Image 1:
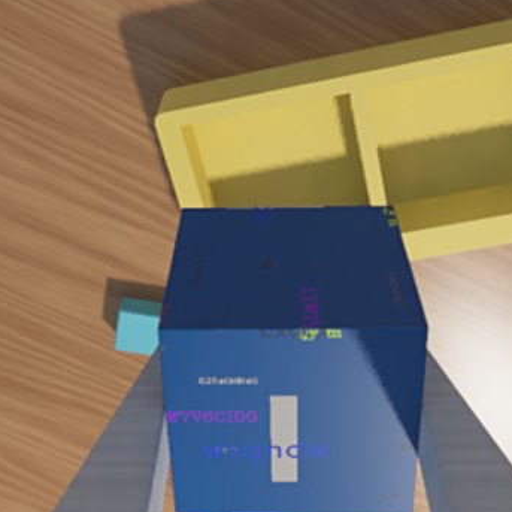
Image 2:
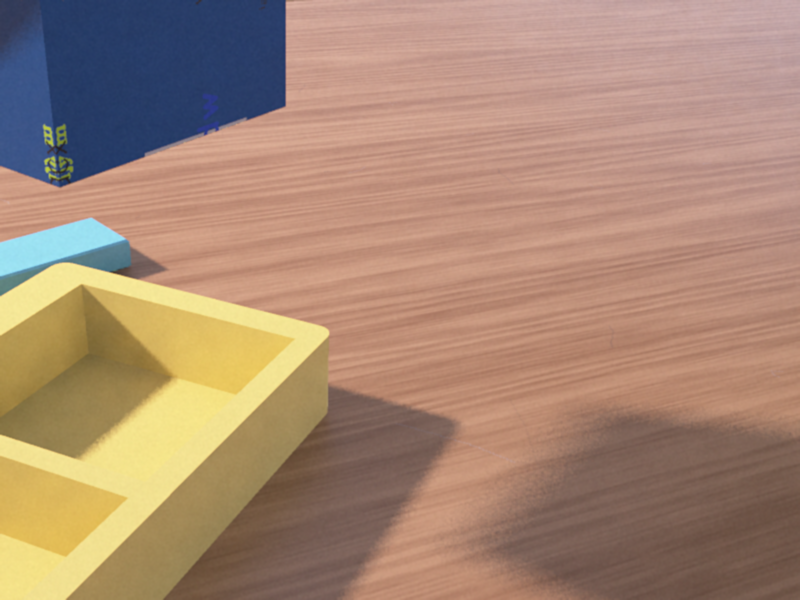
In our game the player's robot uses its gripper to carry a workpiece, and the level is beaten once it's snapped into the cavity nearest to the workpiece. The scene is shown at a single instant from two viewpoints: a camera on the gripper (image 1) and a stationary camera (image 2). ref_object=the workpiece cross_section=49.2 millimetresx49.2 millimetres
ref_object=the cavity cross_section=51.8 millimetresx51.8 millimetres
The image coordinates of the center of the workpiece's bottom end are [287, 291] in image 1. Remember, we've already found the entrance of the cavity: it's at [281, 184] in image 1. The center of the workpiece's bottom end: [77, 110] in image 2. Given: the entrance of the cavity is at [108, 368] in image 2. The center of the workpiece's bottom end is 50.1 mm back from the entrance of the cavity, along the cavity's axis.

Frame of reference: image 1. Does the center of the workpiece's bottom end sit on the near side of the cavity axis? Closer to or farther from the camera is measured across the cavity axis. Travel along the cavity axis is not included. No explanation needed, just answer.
No

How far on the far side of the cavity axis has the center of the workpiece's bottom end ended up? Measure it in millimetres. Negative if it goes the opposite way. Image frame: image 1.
1.4

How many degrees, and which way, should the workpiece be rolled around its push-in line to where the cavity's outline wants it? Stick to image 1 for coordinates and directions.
11° counterclockwise.

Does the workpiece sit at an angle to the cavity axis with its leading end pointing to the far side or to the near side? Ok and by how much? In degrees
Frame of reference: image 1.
0 degrees
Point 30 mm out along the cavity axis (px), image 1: [283, 240]
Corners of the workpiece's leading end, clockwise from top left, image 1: [182, 207], [392, 204], [383, 367], [194, 369]
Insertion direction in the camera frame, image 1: [0.01, -0.39, 0.92]
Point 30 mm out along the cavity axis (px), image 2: [95, 221]
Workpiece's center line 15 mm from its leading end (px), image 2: [68, 19]
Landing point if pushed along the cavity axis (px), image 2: [101, 366]
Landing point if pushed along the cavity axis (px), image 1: [283, 187]
